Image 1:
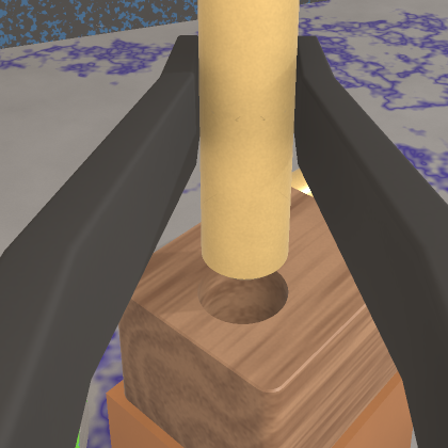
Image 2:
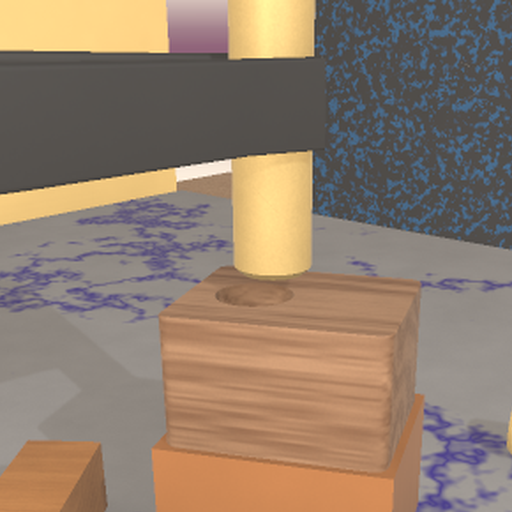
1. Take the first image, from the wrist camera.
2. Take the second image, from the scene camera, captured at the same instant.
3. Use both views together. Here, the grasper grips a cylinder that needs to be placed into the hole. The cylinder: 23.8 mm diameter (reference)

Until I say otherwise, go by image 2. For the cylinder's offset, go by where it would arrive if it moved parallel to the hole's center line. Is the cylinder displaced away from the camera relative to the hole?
Yes
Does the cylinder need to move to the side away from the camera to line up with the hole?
No
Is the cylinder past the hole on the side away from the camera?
Yes
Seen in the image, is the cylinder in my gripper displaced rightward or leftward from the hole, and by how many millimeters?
Rightward, 6 mm
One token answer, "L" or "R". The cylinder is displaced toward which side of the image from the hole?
R
